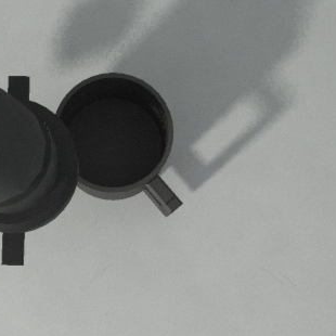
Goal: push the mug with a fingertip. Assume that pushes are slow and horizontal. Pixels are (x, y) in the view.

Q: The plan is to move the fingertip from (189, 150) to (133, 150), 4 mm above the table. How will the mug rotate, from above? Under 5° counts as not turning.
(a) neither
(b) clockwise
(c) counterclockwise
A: a

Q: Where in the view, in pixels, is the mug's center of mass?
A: (117, 147)

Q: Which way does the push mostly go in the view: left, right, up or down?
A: left
